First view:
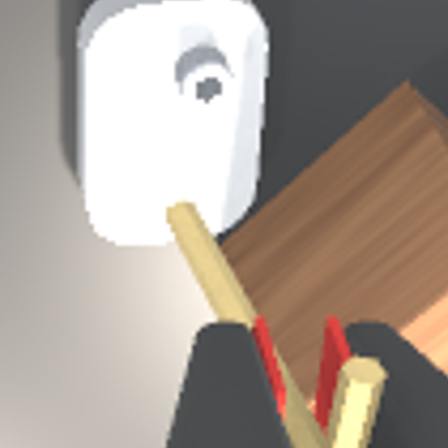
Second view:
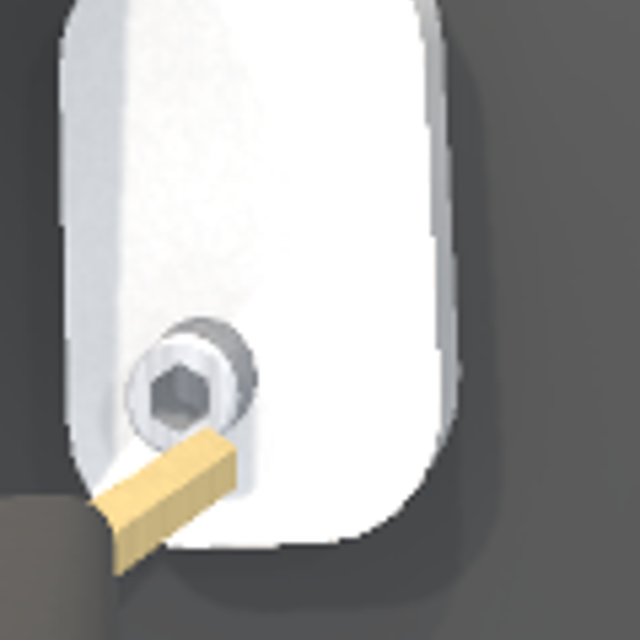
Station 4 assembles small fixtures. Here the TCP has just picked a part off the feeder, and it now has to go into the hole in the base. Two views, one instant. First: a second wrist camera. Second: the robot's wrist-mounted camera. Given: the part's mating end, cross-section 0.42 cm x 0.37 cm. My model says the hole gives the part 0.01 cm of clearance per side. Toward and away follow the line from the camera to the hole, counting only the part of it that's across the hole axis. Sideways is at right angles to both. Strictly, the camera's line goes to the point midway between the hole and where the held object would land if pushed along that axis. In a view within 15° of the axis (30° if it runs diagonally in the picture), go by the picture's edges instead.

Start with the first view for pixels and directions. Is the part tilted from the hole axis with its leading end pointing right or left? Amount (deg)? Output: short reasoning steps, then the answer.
Leading end at (179, 211)
30 mm back along its center line: (264, 368)
If it were straight, that would be at (233, 367)
The difference has a component of 28.6 px right
At about 8.96 px/mm, that's 28.6 / 8.96 = 3.2 mm
Its tail end leans asin(3.2 / 30) = 6° that way, so its leading end points left
So: Left, 6°
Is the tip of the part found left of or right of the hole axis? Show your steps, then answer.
Leading end at (179, 211), hole at (208, 89)
Gap along the axis ≈ 23.9 mm
Pushed straight in, it lands at (144, 111)
Its miss has a component of 68.1 px left
Scale that way ≈ 7.3 px/mm
Offset = 68.1 / 7.3 = 9.3 mm
So: Left
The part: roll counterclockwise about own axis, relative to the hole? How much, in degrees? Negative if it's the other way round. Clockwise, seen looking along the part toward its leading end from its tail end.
-3
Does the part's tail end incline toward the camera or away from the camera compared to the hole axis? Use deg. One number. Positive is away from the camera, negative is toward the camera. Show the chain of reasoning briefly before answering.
If it were straight, the part would be seen about 38° from end-on
It's seen about 42° from end-on
Its tail end leans 42 - 38 = 4° away from the camera, so its leading end points toward the camera
So: +4
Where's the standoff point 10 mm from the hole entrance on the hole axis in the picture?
(224, 128)
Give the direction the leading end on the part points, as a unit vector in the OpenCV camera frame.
[-0.24, -0.68, 0.69]
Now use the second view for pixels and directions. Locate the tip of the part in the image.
(208, 464)
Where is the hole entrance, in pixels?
(180, 398)
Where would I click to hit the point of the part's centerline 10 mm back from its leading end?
(130, 518)
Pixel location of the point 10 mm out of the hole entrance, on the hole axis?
(132, 443)
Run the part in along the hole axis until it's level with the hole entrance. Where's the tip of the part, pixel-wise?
(311, 352)
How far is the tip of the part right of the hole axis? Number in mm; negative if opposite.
+8.8
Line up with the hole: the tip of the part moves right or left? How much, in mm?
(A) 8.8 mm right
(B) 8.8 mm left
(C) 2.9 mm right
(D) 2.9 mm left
B
